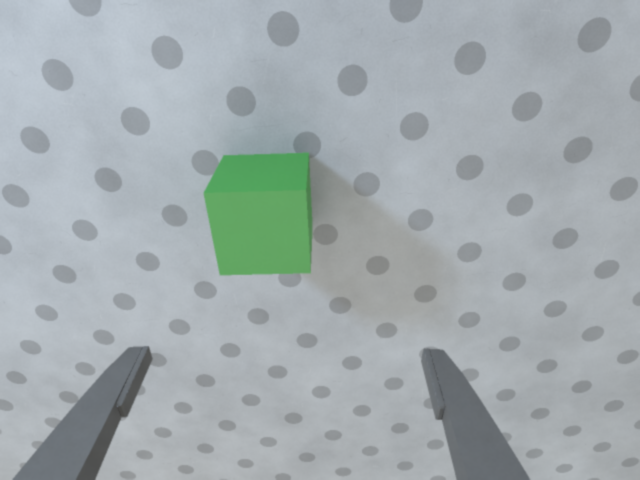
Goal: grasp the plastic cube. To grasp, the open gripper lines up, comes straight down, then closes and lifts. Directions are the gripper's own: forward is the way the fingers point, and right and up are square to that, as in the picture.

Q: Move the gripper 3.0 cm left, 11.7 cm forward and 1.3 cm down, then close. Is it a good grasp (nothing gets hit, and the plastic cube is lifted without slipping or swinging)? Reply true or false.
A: true

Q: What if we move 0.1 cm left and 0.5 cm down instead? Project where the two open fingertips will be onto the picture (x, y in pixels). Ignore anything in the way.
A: (152, 363) and (417, 365)

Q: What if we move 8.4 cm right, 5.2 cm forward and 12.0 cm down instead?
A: (381, 435) and (528, 436)

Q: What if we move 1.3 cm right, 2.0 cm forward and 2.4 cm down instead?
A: (219, 357) and (437, 359)

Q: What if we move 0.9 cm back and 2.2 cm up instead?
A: (121, 319) and (440, 322)

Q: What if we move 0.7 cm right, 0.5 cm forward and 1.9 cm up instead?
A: (166, 290) and (450, 292)

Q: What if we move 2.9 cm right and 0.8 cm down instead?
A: (253, 372) and (514, 374)
